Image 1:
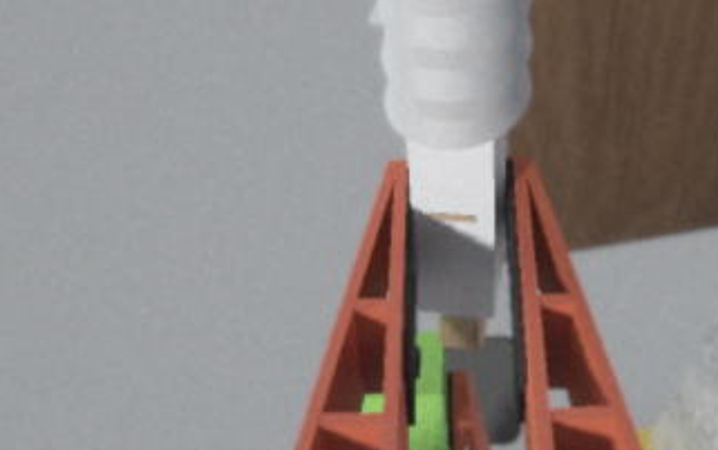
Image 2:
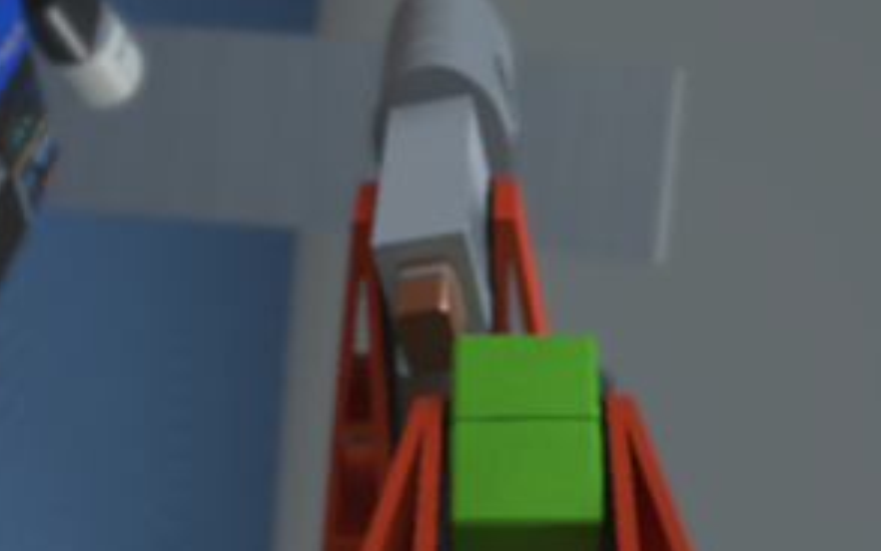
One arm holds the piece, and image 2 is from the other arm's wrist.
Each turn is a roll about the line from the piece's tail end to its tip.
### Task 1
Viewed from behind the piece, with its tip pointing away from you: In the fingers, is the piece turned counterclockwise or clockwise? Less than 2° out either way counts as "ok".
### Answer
Clockwise
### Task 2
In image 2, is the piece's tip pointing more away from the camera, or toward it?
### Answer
Toward
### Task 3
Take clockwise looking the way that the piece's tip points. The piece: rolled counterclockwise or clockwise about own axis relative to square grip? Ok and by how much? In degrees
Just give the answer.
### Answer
Clockwise, 9°
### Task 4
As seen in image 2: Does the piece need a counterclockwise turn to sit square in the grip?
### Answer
No
